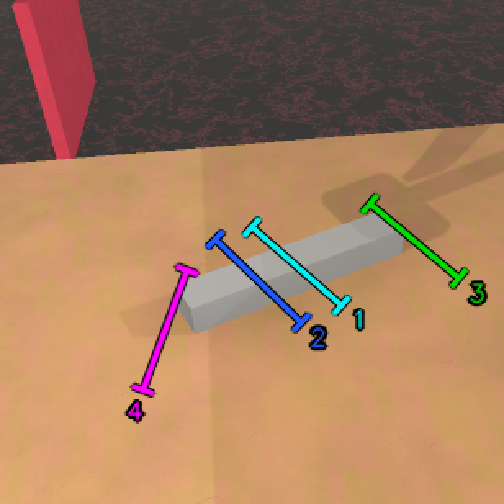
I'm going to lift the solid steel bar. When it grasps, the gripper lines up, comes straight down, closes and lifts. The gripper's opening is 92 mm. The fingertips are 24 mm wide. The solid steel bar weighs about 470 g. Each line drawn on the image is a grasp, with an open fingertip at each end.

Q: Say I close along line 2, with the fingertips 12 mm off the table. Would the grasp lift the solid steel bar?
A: Yes.
